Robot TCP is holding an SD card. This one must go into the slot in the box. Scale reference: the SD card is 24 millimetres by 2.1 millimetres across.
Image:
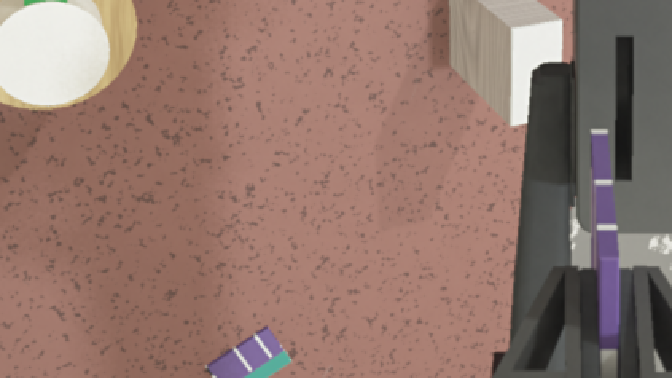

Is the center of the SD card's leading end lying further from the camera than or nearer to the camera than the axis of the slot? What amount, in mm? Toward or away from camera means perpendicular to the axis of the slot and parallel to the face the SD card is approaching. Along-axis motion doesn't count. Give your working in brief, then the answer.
Leading end at x=598, y=212, slot at x=624, y=109
Gap along the axis ≈ 28.8 mm
Pushed straight in, it lands at x=592, y=124
Its miss has a component of 11.3 px further from the camera
Scale that way ≈ 5.84 px/mm
Offset = 11.3 / 5.84 = 1.9 mm
Final answer: further, 1.9 mm
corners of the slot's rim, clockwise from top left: x=615, y=35, x=634, y=35, x=632, y=180, x=614, y=180
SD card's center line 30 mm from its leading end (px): x=608, y=347
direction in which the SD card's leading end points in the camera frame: [0.03, -0.29, 0.96]
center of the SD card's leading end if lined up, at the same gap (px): x=636, y=195
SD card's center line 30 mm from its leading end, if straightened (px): x=608, y=347
